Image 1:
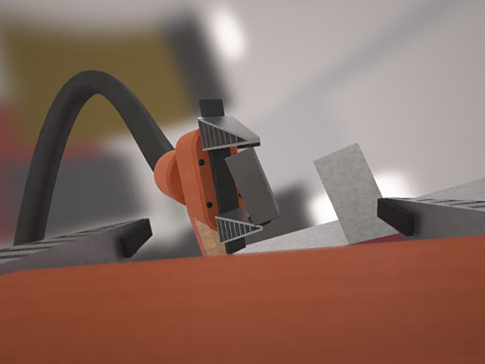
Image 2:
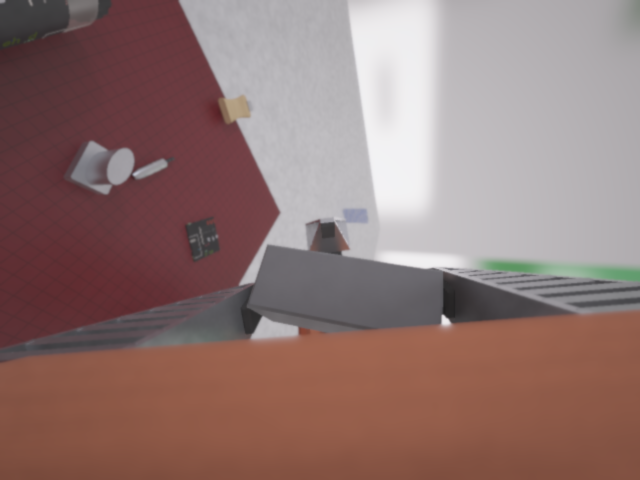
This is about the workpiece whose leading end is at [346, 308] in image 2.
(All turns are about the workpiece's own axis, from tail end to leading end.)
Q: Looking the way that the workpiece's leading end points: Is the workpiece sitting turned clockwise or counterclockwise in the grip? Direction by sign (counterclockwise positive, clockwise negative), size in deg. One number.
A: -15
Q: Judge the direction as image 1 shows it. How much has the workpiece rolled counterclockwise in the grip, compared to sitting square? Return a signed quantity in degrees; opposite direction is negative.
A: 15
